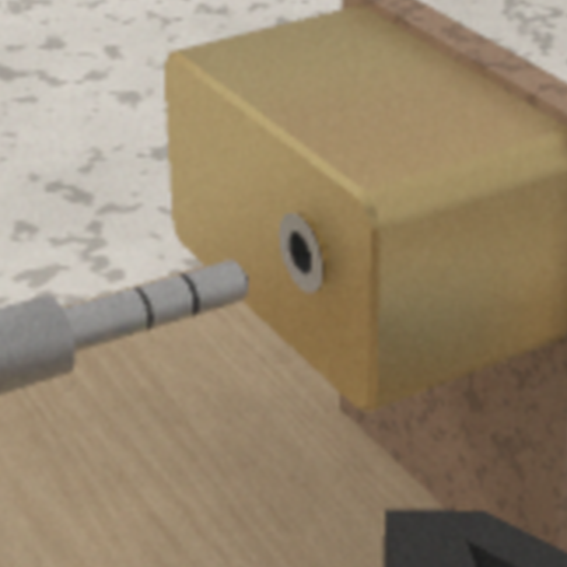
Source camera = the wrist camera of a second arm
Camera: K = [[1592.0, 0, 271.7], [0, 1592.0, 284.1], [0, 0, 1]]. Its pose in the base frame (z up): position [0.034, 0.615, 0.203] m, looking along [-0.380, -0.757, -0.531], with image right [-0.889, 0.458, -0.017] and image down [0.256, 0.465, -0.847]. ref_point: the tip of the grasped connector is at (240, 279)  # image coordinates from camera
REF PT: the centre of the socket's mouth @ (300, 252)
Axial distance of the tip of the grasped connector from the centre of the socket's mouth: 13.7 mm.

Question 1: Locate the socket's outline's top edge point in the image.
(293, 231)
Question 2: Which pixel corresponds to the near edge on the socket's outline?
(310, 249)
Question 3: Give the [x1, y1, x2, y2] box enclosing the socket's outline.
[289, 231, 312, 274]
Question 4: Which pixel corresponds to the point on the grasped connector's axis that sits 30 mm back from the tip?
(56, 334)
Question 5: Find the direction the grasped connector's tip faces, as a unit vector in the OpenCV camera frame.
[0.84, -0.25, 0.49]
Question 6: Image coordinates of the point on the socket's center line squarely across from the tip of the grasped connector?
(222, 277)
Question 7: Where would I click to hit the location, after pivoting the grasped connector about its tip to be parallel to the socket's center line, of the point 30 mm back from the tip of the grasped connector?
(52, 339)
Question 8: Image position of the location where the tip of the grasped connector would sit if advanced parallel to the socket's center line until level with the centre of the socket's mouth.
(320, 253)
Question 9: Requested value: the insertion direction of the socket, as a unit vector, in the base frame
[-1.00, -0.05, 0.00]
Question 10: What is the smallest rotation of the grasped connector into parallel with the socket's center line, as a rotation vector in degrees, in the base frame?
[0, 3, -3]
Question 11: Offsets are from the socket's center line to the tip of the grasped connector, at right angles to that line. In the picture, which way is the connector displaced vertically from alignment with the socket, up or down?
Down
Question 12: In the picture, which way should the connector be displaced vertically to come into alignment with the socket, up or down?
Up
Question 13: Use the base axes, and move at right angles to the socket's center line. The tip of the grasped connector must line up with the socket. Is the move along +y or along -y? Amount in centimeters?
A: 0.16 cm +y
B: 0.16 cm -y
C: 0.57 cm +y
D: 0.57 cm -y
D
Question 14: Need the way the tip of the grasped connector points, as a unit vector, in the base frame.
[-0.99, -0.11, -0.06]
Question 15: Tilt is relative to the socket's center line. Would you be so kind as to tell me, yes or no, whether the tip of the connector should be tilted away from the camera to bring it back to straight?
No
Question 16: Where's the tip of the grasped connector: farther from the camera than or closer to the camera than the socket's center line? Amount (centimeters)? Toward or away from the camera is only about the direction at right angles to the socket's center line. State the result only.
Closer, 0.63 cm
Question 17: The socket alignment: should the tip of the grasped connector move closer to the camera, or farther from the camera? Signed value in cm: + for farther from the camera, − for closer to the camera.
0.63
